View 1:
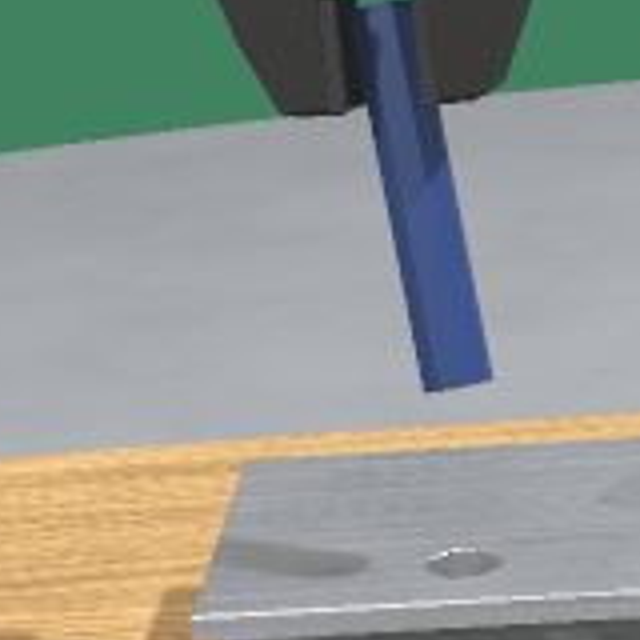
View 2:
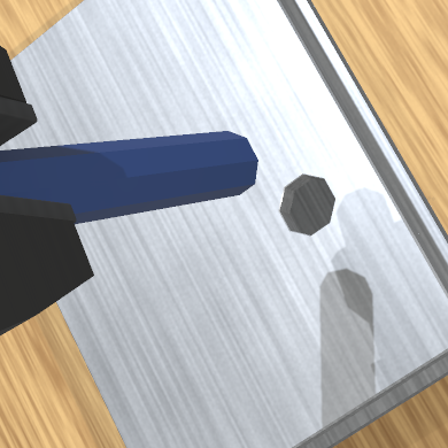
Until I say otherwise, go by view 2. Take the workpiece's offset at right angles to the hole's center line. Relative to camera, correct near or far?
Far
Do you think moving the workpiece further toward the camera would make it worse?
Yes
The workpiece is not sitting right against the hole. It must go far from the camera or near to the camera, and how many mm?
Far from the camera, by 0.8 mm.
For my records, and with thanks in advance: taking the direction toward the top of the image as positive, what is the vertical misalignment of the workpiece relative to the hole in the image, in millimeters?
+2.7 mm
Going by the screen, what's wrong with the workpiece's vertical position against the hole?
It's high
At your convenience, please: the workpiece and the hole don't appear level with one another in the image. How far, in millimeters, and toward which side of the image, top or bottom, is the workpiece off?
Toward the top, 2.7 mm
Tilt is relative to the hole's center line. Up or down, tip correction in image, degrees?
Down 19°
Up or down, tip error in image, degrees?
Up 19°
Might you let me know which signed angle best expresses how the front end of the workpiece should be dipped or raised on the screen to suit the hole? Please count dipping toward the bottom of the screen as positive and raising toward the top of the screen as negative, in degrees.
+19°
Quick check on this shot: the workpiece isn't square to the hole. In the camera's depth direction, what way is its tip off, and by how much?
Toward the camera, 6°
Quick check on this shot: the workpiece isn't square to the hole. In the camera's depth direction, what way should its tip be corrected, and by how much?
Away from the camera, 6°
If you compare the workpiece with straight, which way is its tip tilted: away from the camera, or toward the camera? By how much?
Toward the camera, 6 degrees
